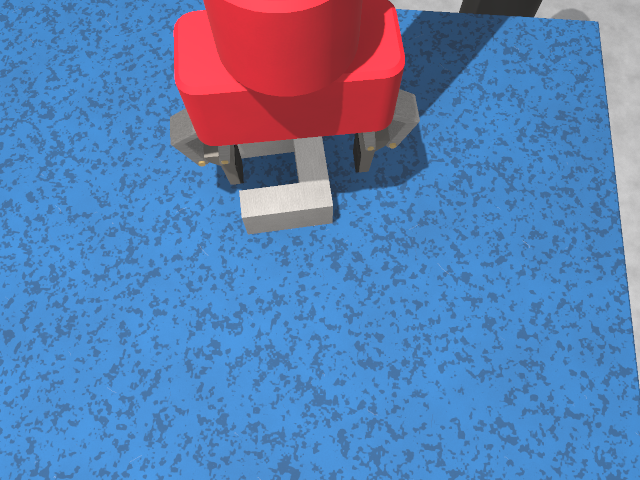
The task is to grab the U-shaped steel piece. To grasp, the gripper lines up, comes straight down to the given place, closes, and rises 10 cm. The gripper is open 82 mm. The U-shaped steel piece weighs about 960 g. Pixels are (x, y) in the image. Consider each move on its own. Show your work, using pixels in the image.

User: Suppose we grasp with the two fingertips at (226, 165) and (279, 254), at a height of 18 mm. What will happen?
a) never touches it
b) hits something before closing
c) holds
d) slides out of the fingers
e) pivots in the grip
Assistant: Way in: clear.
The fingers overlap it by 15 mm from their tips.
Width at the pads: 27 mm
Once gripped, the pads press on it about 10° from head-on.
Weight: about 960 g
Center of mass: (289, 167), 46 mm horizontally from the middle of where it's gripped
That's more twist than the pads can resist.
Answer: e

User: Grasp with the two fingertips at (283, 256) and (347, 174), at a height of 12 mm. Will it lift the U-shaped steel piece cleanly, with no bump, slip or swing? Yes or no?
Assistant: Way in: clear.
The fingers overlap it by 21 mm from their tips.
They meet a corner or a slope.
That's too steep for friction to hold.
Answer: No

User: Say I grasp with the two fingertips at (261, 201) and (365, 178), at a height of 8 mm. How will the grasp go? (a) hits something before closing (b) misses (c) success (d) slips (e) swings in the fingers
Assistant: Way in: a finger hits the U-shaped steel piece at (257, 198).
Answer: a
